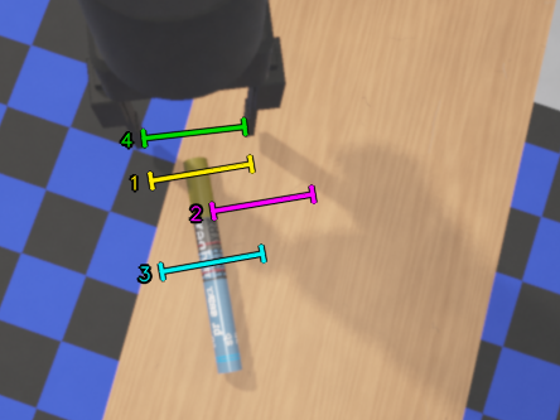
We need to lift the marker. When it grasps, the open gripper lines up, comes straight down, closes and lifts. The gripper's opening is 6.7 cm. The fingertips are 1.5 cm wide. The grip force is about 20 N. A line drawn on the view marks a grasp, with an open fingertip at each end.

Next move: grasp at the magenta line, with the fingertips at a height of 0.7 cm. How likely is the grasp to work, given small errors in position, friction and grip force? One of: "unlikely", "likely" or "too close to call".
unlikely
